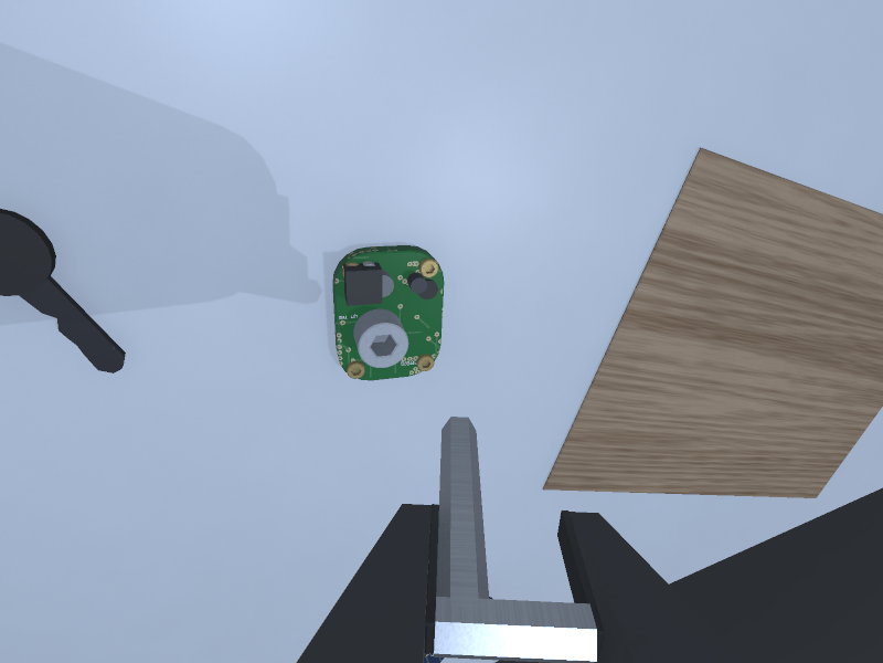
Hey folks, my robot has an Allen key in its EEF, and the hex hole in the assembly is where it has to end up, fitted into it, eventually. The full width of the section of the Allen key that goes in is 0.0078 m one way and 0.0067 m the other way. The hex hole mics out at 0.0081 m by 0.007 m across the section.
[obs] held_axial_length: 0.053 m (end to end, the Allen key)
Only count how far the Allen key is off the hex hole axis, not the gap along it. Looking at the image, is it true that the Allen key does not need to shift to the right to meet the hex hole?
Yes

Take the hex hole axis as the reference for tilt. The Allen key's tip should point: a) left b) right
a

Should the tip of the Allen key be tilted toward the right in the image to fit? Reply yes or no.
no

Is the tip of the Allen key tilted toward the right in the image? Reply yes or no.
yes

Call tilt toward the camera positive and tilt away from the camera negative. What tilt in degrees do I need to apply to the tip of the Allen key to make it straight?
+11°

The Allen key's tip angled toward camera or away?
away
